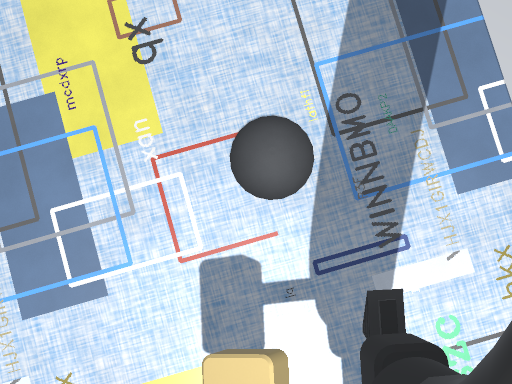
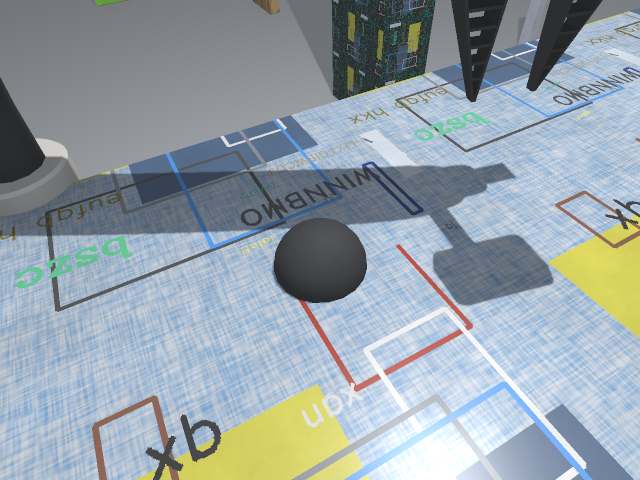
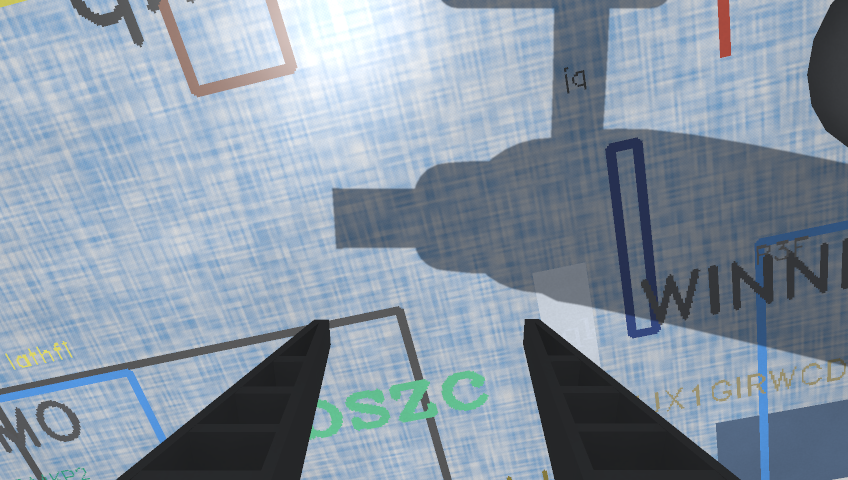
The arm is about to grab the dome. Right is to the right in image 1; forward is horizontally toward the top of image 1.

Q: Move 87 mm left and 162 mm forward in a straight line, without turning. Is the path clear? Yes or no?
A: Yes
